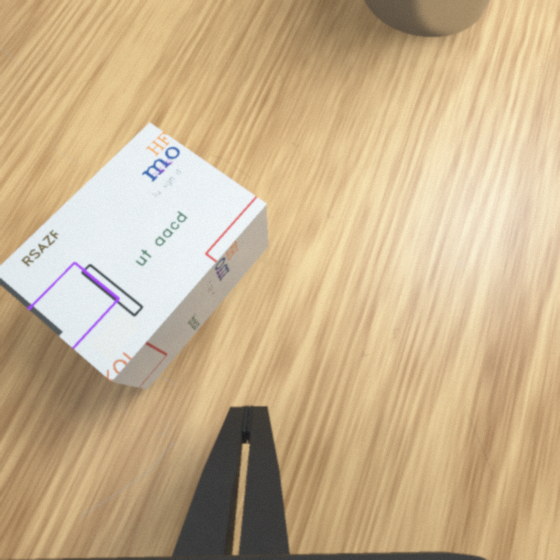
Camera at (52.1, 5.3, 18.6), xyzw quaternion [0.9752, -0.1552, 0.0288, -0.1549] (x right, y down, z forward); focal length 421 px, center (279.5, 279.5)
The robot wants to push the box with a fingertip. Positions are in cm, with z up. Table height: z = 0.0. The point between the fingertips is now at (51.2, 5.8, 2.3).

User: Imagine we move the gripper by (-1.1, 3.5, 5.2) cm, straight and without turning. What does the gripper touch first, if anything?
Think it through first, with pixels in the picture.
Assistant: Path of the gripper's tip: (249, 411) to (163, 294)
Height above the table: 2.3 cm to 7.4 cm
Nothing is in the way.
Answer: Nothing

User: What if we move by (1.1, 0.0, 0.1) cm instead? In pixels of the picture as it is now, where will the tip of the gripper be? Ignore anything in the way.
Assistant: (276, 401)

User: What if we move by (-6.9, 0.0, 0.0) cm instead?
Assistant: (61, 475)

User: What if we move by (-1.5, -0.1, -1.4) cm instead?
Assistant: (216, 427)
